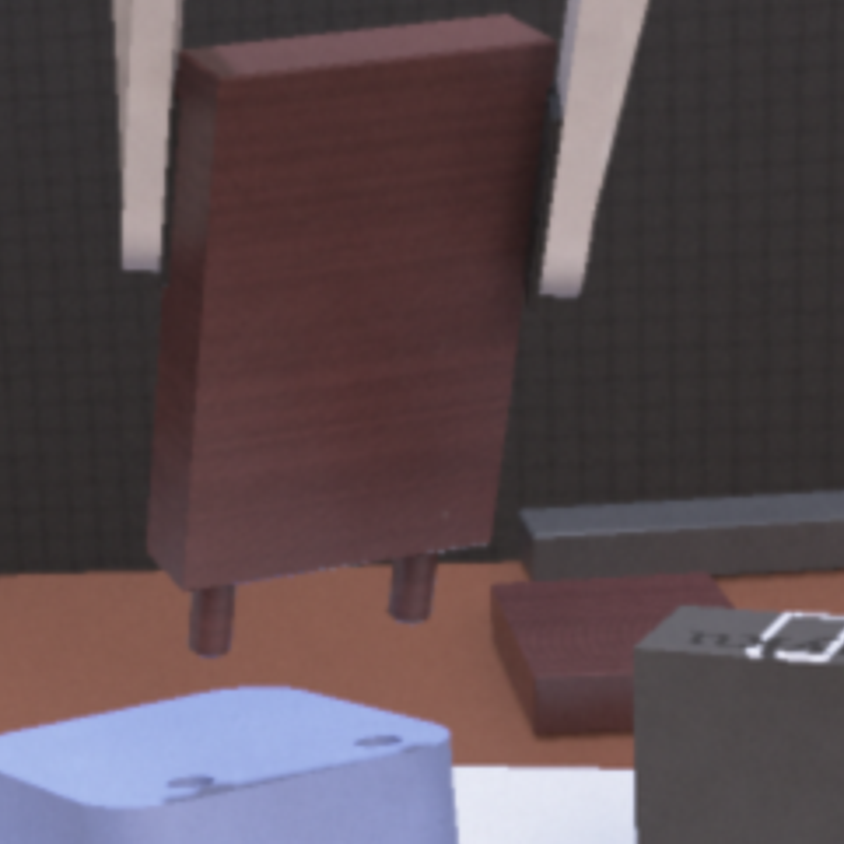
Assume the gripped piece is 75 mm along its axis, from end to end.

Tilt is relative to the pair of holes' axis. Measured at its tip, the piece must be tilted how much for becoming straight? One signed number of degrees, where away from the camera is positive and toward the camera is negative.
-19°
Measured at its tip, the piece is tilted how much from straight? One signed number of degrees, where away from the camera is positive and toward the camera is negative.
+19°
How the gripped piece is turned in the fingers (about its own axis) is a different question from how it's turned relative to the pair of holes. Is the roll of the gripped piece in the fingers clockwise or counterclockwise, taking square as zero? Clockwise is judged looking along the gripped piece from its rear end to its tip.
Counterclockwise
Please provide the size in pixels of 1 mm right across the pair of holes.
8.0
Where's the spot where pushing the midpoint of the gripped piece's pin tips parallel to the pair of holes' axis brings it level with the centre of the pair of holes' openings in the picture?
[323, 765]
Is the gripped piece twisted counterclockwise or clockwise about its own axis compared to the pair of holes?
Clockwise
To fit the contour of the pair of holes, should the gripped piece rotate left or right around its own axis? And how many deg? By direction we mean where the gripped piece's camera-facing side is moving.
Right, 5°
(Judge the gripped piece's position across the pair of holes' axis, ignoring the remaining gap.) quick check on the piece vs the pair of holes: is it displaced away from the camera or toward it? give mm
toward the camera, 3.8 mm
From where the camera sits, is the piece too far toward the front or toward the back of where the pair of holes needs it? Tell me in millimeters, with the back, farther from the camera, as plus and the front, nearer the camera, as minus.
-3.8 mm
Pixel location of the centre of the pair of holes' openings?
[285, 761]
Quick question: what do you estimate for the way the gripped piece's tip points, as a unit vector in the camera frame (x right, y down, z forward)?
[0.02, 0.87, 0.50]
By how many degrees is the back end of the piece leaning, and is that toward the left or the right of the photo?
9°, toward the right.
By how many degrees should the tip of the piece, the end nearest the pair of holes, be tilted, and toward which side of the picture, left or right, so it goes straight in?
9° to the right
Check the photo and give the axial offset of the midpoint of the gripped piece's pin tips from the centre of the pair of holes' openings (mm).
17.0 mm
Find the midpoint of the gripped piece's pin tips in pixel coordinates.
[309, 632]
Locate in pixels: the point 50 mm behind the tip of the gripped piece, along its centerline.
[346, 256]
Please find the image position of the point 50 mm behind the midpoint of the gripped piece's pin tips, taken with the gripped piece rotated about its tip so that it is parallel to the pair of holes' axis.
[270, 231]
